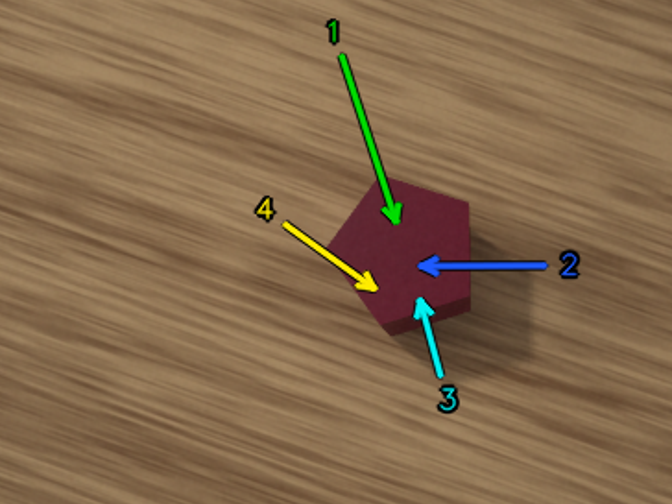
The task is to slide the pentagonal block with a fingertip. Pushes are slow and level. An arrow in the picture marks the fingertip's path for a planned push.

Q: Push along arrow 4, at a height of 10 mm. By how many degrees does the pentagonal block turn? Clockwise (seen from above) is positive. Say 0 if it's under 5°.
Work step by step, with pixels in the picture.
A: The push goes from (285, 224) to (373, 288).
In the picture, it goes mostly right.
The center of mass is at (409, 260).
The push's line passes below the center of mass.
Pushing right, below the center of mass, turns it counterclockwise.
Answer: -37
